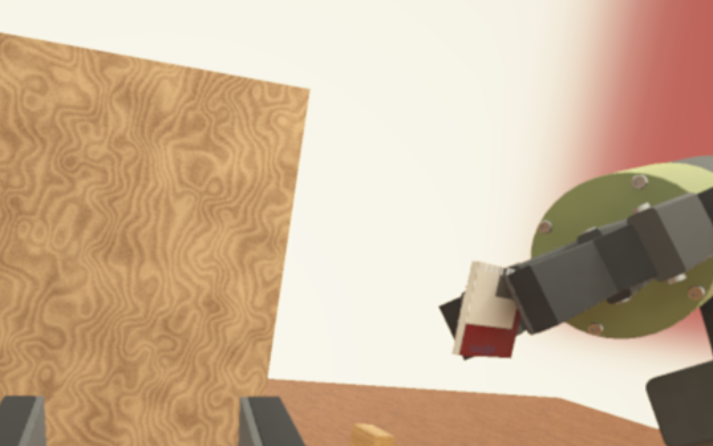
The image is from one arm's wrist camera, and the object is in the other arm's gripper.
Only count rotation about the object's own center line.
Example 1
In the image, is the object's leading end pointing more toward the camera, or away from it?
toward
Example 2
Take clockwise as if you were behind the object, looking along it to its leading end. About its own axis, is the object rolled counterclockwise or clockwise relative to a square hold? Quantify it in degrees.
counterclockwise, 31°
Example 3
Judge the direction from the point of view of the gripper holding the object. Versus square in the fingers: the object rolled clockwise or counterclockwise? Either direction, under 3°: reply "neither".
counterclockwise
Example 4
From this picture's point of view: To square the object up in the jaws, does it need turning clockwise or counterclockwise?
counterclockwise
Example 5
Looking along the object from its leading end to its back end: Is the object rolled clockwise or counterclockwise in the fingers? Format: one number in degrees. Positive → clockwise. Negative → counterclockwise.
31
